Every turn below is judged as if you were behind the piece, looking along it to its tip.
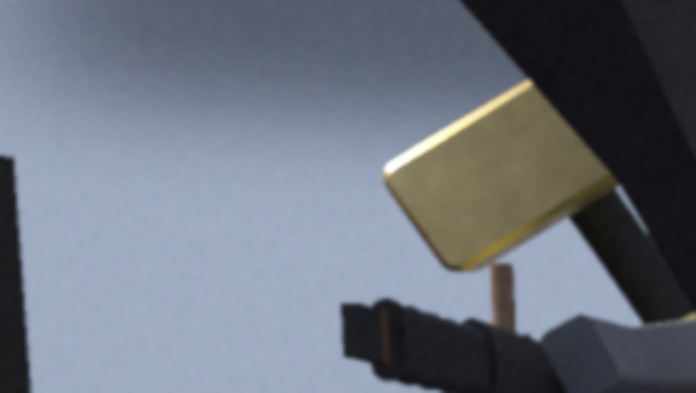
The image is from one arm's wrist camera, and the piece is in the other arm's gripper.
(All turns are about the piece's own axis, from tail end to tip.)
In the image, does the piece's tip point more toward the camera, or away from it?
toward

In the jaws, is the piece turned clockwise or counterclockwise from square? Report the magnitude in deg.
counterclockwise, 27°

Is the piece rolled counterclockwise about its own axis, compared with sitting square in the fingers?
yes
